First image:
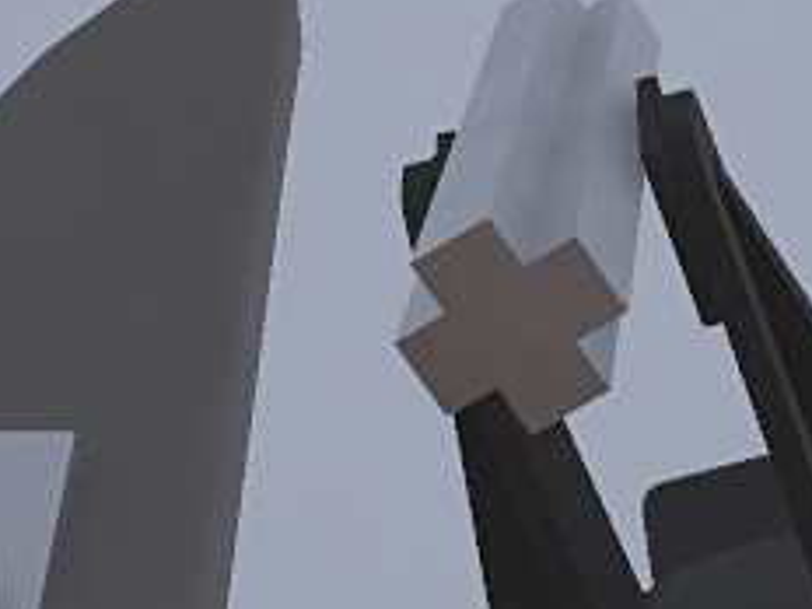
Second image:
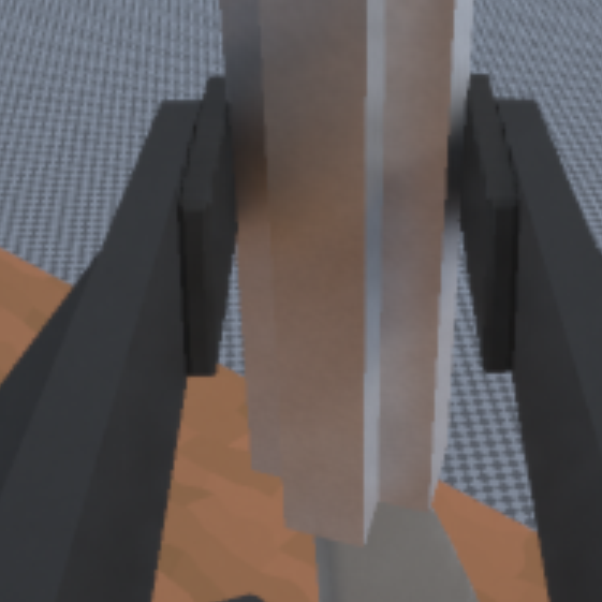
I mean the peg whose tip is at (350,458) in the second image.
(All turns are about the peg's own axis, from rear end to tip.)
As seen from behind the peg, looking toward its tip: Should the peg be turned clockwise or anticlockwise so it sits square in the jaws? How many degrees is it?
16.2 degrees anticlockwise
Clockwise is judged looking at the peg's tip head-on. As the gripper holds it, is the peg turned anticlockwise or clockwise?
Anticlockwise
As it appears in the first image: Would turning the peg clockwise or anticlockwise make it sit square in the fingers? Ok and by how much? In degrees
16.2 degrees clockwise
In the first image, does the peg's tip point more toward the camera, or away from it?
Toward
